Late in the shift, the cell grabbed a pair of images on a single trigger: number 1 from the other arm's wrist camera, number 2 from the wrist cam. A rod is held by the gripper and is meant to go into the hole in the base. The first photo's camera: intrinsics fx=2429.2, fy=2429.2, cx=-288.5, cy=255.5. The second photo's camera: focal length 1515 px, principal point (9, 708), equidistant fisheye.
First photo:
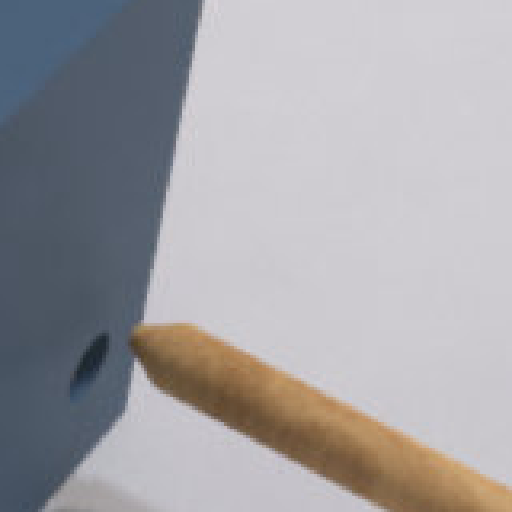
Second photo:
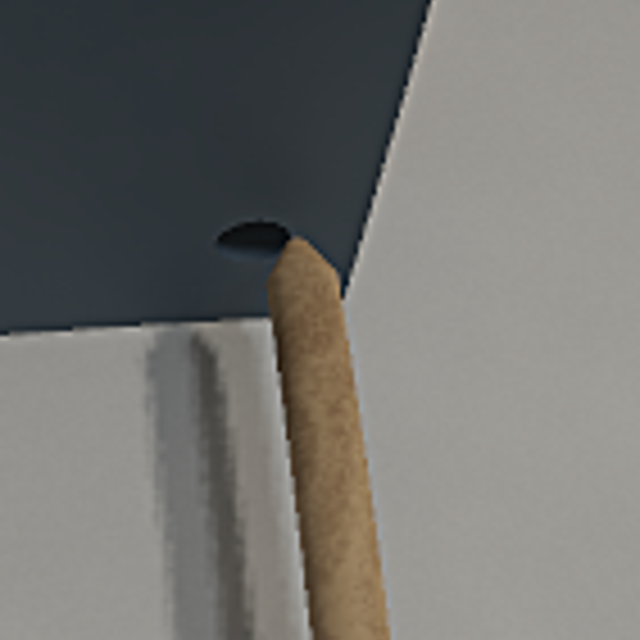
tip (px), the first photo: (134, 335)
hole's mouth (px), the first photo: (89, 367)
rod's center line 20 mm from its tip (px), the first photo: (331, 439)
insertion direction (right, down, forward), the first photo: [-0.80, -0.42, 0.43]
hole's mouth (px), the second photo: (253, 242)
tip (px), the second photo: (296, 244)
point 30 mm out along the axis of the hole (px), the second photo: (297, 532)
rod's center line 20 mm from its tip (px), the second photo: (325, 439)
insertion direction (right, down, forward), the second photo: [-0.07, -0.96, 0.27]
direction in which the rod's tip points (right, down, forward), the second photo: [-0.05, -0.97, 0.25]
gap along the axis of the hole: 2.3 mm
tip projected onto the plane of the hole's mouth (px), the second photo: (292, 224)
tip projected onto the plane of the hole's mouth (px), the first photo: (111, 324)
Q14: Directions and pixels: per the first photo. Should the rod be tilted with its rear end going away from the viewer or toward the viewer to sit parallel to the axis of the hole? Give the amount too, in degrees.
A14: 0 degrees
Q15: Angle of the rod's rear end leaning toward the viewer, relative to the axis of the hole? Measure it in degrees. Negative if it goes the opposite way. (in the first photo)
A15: 0
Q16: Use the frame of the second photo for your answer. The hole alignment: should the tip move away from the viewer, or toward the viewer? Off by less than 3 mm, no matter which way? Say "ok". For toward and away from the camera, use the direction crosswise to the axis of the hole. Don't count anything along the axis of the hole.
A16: ok
